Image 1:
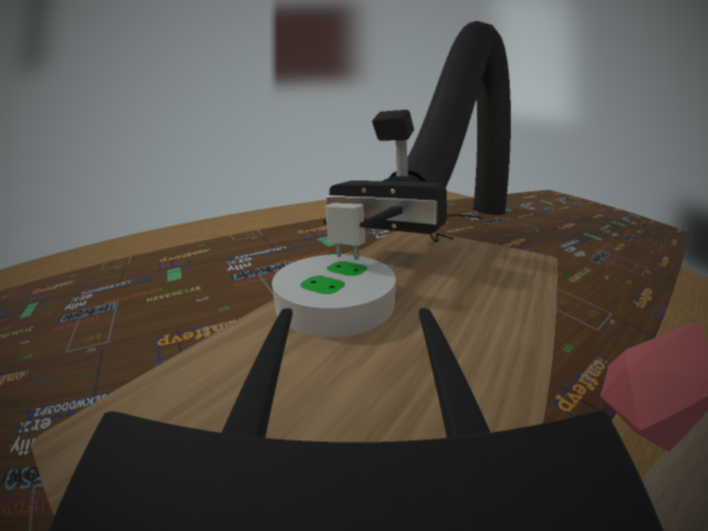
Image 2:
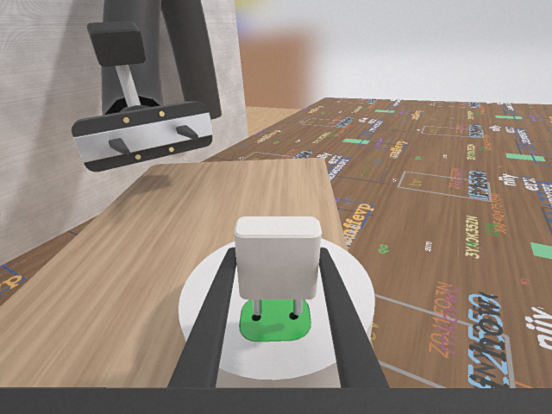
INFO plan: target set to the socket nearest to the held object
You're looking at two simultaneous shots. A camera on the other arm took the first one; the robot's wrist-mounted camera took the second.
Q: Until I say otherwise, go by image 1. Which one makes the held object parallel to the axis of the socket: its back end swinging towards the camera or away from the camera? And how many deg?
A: towards, 2°

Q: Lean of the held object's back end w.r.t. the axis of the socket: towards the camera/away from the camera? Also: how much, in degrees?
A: away, 2°

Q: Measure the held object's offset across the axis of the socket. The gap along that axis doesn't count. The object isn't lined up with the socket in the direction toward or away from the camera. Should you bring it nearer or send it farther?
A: Nearer

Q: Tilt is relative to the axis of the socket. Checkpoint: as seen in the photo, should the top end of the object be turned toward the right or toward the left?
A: right

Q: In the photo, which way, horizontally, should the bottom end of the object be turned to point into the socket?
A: Left
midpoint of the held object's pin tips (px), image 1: (347, 257)
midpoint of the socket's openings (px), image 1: (347, 268)
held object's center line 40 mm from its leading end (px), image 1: (344, 215)
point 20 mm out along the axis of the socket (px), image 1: (346, 247)
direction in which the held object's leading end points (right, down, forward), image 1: [0.06, 0.93, 0.36]
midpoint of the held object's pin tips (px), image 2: (277, 312)
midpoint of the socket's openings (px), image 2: (274, 316)
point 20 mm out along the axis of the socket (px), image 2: (272, 287)
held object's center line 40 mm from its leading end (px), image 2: (277, 244)
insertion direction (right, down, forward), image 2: [0.06, 0.87, 0.49]
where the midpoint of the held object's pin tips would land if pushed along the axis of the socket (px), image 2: (278, 323)
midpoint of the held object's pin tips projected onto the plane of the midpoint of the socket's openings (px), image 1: (348, 266)

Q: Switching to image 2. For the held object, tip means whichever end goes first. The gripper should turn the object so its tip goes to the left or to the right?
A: So the tip goes to the right.

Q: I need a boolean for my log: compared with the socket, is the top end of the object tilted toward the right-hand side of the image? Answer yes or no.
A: yes
